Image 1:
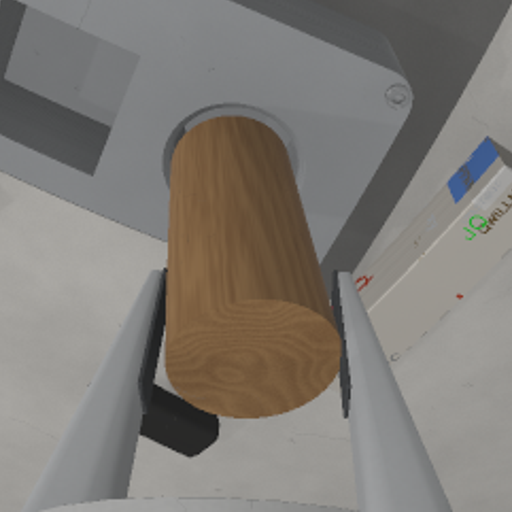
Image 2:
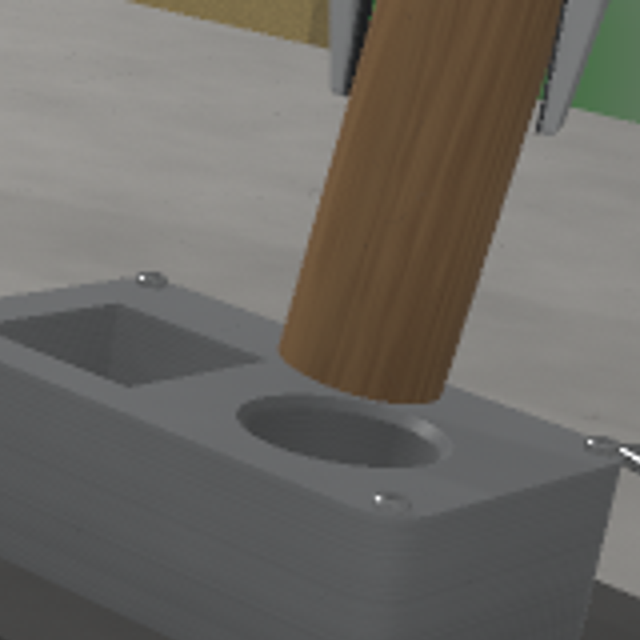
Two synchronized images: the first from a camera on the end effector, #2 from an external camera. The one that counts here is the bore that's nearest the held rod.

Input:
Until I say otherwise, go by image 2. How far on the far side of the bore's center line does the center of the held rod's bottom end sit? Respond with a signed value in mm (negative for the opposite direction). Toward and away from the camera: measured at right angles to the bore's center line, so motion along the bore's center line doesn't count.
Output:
5.2
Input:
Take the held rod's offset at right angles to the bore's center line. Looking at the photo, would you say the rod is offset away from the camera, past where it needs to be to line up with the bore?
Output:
Yes
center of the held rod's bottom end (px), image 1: (230, 168)
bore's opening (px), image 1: (233, 168)
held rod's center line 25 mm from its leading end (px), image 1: (236, 224)
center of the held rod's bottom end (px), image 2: (360, 369)
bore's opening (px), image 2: (344, 429)
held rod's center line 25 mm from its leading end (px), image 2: (402, 231)
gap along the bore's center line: 9.5 mm
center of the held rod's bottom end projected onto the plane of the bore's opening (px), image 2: (350, 422)
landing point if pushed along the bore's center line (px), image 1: (232, 151)
